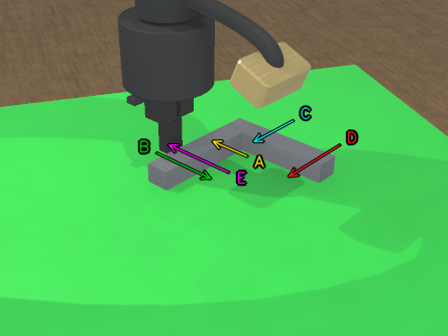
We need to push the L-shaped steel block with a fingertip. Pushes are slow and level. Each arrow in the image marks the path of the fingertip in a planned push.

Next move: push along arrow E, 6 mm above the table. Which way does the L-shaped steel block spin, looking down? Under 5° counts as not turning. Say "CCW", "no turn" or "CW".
CW
